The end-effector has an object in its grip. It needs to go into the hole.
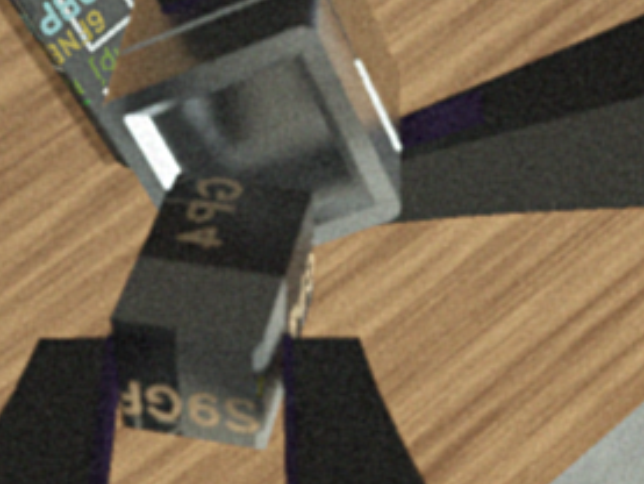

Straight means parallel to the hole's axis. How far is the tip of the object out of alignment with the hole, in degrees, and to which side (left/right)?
9 degrees, right
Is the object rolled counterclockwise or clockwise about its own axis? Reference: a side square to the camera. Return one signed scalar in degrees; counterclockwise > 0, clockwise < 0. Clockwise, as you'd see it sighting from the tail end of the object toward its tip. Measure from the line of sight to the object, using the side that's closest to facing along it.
+17
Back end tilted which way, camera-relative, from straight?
Away from the camera.
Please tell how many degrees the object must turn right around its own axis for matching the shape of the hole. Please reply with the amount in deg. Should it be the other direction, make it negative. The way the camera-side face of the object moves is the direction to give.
-25
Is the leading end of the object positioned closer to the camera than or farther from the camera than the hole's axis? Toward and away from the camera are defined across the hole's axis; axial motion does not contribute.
Farther
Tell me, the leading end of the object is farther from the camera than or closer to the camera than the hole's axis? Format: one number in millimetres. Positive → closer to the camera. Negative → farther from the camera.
-6.1
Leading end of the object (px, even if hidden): (247, 232)
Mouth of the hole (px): (253, 162)
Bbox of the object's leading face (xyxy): [184, 174, 308, 287]
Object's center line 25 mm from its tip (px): (190, 384)
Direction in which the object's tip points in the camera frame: [0.20, -0.69, 0.69]
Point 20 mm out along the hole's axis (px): (239, 265)
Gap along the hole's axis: 5.2 mm
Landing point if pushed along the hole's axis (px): (250, 207)
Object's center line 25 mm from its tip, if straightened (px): (228, 374)
